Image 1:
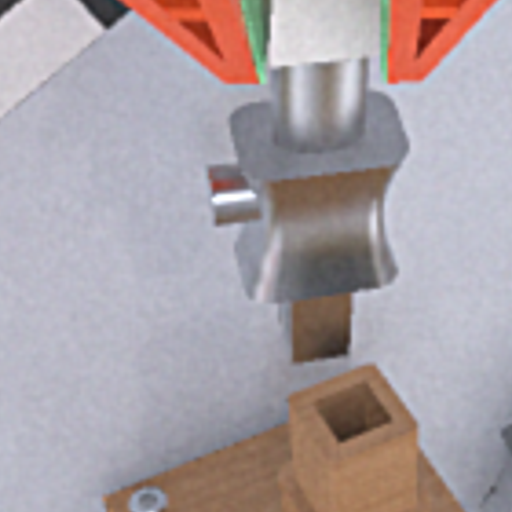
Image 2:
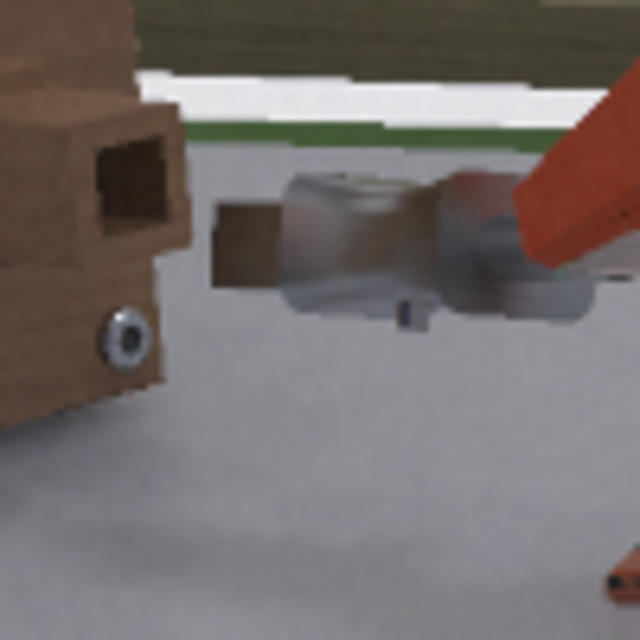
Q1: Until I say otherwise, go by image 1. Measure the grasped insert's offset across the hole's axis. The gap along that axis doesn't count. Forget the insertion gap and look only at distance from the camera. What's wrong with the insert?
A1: Too far from the camera.

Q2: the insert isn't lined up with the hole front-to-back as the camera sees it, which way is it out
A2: back, away from the camera

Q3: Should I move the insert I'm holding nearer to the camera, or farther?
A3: I should move it nearer.

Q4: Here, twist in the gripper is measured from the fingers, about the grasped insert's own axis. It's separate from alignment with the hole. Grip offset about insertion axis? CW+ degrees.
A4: -13°

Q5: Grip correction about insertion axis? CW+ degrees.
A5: +13°

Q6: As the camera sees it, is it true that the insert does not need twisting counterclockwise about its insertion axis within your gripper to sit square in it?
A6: Yes

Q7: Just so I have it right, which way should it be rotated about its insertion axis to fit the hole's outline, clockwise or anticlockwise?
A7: Anticlockwise

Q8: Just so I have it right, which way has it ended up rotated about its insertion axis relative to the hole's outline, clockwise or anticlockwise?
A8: Clockwise

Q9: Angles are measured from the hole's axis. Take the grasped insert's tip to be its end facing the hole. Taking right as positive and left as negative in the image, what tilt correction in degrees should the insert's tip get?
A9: 3°

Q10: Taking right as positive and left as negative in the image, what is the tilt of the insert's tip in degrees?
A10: -3°

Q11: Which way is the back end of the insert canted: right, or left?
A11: It's canted right.

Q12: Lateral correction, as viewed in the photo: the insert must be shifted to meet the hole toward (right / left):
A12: Right

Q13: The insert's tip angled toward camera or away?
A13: away

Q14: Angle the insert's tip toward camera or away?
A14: toward

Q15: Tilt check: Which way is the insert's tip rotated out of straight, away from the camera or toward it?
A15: The tip is rotated 5° away from the camera.
